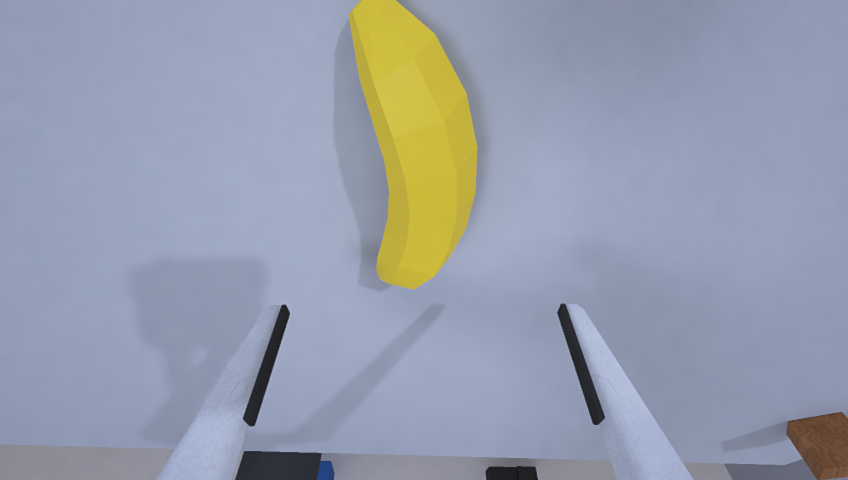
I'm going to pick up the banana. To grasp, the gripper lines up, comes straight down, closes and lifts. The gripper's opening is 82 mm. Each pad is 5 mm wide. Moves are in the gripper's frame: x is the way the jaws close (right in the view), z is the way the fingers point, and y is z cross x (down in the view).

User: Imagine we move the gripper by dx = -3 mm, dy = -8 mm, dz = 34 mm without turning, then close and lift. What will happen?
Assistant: It's held firmly, and lifts cleanly.
